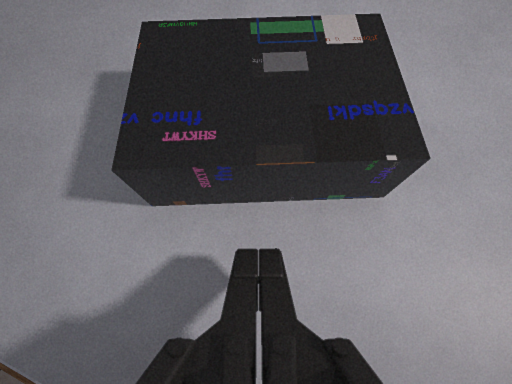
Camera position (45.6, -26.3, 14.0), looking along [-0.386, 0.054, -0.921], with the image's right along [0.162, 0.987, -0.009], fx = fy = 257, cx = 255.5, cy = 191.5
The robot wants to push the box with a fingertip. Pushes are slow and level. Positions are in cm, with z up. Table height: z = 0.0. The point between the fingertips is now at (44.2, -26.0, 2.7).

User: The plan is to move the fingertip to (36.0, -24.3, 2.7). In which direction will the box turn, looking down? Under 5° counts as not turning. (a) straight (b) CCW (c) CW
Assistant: a
